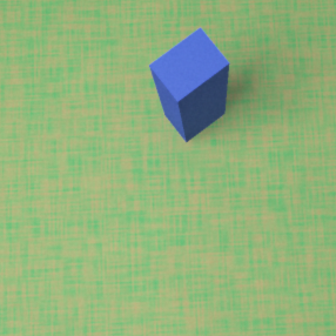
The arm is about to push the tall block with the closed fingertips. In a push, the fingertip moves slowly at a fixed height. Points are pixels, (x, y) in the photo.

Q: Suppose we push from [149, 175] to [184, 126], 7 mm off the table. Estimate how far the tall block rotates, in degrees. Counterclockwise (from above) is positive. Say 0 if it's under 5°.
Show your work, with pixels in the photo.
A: In the photo, it goes mostly up.
The center of mass is at [192, 92]. Projected to the push's height, it's at [194, 112].
The push's line passes through the center of mass.
Pushing up, through the center of mass, slides it with almost no turn.
Answer: 0
